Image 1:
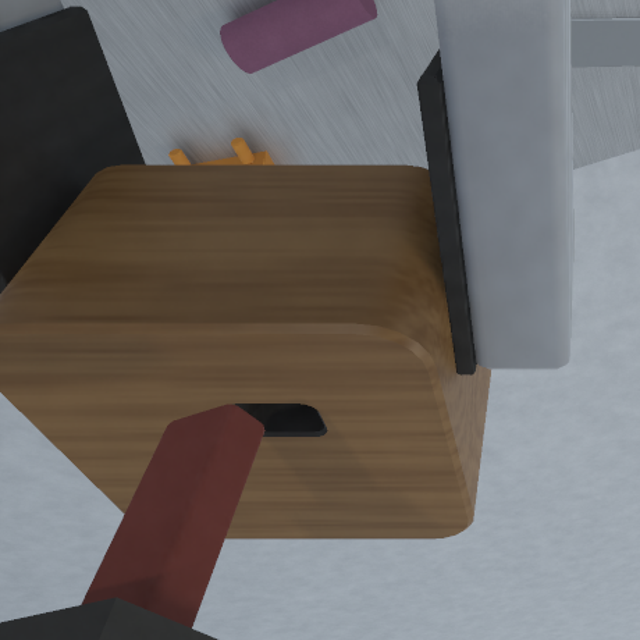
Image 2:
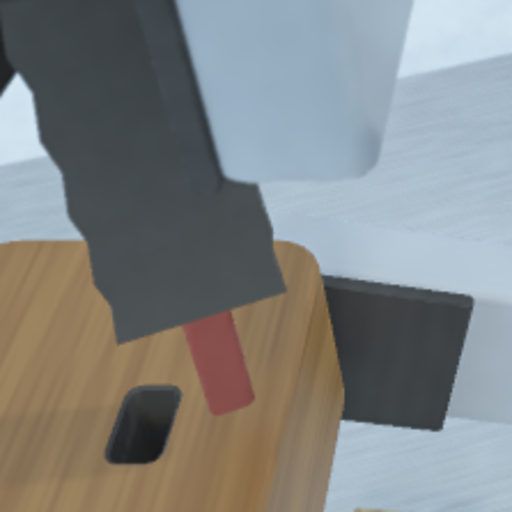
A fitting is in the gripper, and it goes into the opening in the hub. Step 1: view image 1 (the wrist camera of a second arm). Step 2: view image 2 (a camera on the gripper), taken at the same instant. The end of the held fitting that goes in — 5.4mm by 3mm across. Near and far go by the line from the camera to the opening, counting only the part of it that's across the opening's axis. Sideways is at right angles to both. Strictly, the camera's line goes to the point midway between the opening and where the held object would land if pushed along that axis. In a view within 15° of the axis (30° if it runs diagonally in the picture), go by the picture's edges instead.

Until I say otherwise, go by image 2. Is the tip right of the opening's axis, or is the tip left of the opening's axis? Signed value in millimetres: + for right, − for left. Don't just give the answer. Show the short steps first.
Tip at (226, 381), opening at (144, 423)
Gap along the axis ≈ 4.9 mm
Pushed straight in, it lands at (239, 423)
Its miss has a component of 90.4 px right
Scale that way ≈ 15.39 px/mm
Offset = 90.4 / 15.39 = 5.9 mm
Answer: 5.9
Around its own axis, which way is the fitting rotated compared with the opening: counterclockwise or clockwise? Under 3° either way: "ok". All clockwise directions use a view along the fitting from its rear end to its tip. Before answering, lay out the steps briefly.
Across its tip, its midline runs from (204, 389) to (248, 374)
Matched to the opening, that would run from (204, 381) to (248, 381)
So it's rolled about 24° counterclockwise
Answer: counterclockwise
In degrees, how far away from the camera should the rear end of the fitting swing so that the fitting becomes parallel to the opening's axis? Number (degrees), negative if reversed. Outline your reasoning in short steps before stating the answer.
Tip at (226, 381)
30 mm back along its center line: (120, 29)
If it were straight, that would be at (120, 29)
The difference has a component of 0.0 px away from the camera
At about 10.8 px/mm, that's 0.0 / 10.8 = 0.0 mm
Its rear end leans asin(0.0 / 30) = 0° that way
Answer: 0
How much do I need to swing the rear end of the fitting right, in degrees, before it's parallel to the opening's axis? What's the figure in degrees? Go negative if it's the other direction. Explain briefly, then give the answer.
Tip at (226, 381)
30 mm back along its center line: (120, 29)
If it were straight, that would be at (120, 29)
The difference has a component of 0.0 px left
At about 20.41 px/mm, that's 0.0 / 20.41 = 0.0 mm
Its rear end leans asin(0.0 / 30) = 0° that way
Answer: 0
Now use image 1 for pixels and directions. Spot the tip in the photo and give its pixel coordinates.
(217, 425)
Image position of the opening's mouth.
(277, 420)
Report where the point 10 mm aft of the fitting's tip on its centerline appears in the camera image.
(145, 593)
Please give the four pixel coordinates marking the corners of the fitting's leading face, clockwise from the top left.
(164, 422), (233, 401), (270, 427), (202, 447)
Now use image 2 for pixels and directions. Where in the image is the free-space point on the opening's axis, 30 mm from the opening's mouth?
(18, 99)
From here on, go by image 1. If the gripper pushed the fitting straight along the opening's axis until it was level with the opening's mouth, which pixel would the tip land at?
(244, 361)
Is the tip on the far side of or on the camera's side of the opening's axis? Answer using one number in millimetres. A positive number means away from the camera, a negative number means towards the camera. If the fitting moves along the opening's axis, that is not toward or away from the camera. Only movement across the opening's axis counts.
-5.9
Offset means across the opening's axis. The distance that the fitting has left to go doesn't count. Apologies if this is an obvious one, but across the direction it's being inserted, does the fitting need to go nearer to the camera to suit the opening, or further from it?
further
